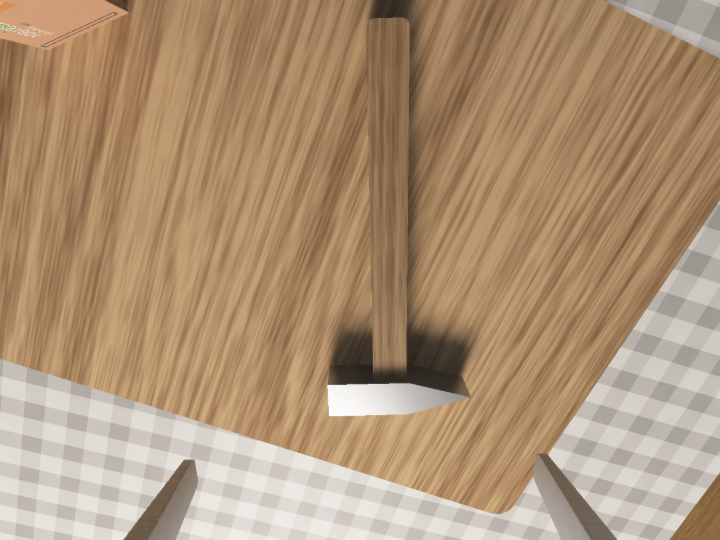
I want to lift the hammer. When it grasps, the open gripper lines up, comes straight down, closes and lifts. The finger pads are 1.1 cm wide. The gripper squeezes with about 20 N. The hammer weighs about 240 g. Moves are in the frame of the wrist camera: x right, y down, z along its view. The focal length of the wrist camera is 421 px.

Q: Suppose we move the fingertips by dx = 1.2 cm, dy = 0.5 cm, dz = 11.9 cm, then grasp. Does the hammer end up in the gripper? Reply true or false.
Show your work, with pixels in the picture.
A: Open fingertips: (294, 384) and (472, 381)
Their height above the table: 0.4 cm
Way in: clear.
The fingers overlap it by 1.7 cm from their tips.
Width at the pads: 7.9 cm
Once gripped, the pads press on it head-on.
Weight: about 240 g
Center of mass: (384, 369), 2.0 cm horizontally from the middle of where it's gripped
The pads can hold that.
Answer: true
